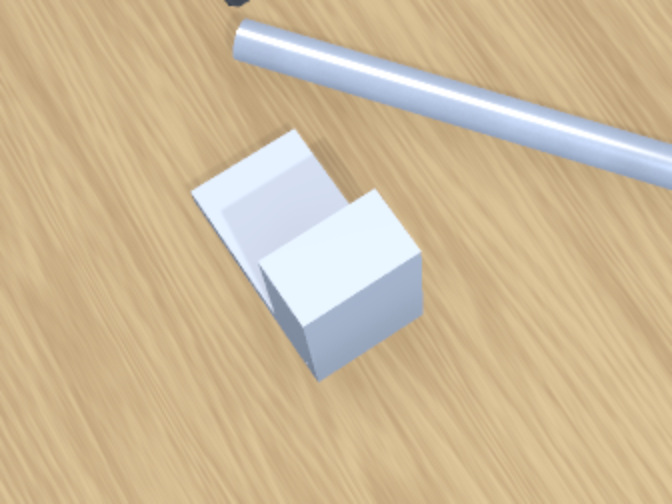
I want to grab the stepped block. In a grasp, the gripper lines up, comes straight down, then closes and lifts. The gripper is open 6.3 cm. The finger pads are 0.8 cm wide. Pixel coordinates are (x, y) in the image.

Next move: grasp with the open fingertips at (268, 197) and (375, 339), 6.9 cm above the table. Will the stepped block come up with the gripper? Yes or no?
No
